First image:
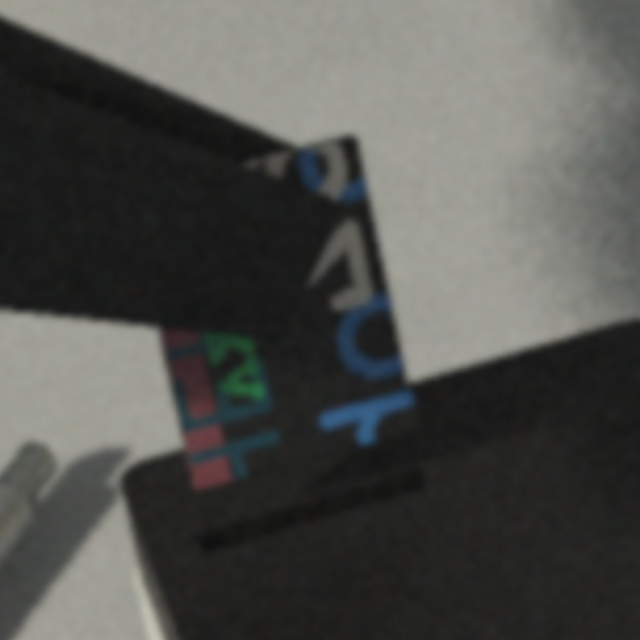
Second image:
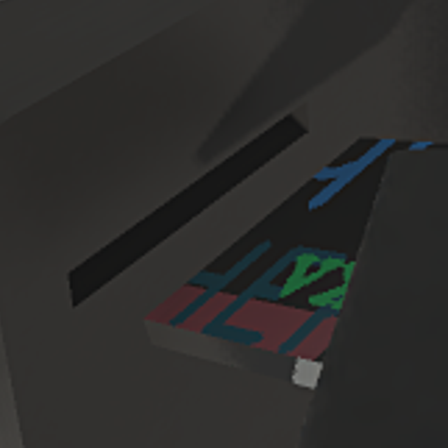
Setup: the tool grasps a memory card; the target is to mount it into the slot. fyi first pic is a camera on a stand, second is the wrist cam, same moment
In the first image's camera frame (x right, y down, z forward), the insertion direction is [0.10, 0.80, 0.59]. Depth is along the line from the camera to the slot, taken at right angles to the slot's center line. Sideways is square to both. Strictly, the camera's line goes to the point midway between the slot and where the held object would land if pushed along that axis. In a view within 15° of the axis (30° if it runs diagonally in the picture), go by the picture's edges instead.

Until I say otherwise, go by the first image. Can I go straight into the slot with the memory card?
Not yet. Swing the memory card's rear end 2° to the right and 19° nearer to the camera, pivoting on its leading end. Then slide it straight in.
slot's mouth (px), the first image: (313, 510)
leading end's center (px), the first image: (306, 457)
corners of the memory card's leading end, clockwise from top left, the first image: (192, 485), (413, 424), (418, 430), (196, 491)
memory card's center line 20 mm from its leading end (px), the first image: (266, 275)
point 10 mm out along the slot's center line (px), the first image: (300, 436)
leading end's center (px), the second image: (265, 229)
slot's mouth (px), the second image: (201, 194)
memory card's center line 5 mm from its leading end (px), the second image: (309, 236)
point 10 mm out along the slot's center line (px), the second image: (289, 243)
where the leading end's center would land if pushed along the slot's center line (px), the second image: (203, 194)
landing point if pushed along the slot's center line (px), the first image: (315, 510)
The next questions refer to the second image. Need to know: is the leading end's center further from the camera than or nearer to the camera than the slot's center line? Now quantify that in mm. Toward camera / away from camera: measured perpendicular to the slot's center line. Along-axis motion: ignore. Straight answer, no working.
further, 0.2 mm
